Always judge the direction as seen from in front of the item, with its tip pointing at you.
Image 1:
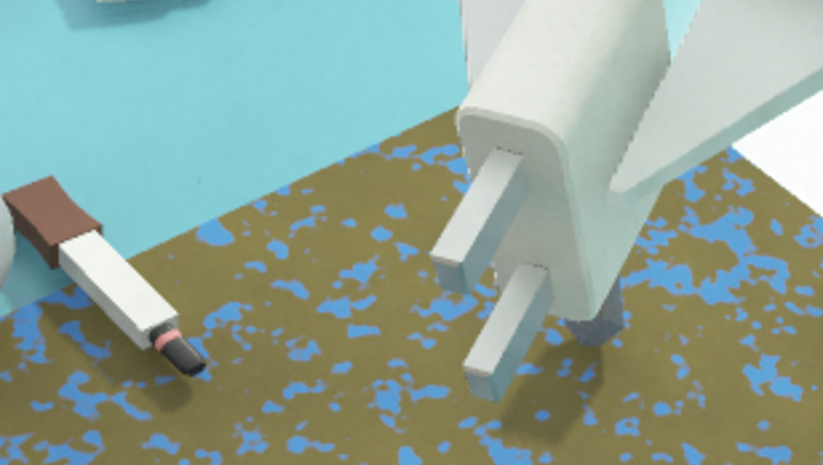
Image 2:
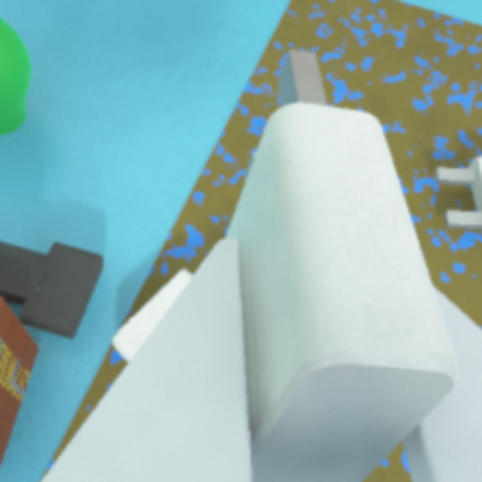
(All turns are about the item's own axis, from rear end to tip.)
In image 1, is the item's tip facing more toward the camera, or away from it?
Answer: toward

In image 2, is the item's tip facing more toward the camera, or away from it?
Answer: away

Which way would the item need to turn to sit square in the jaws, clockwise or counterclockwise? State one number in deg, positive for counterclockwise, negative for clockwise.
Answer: -12

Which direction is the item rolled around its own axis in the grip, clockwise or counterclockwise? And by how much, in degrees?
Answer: 12° counterclockwise
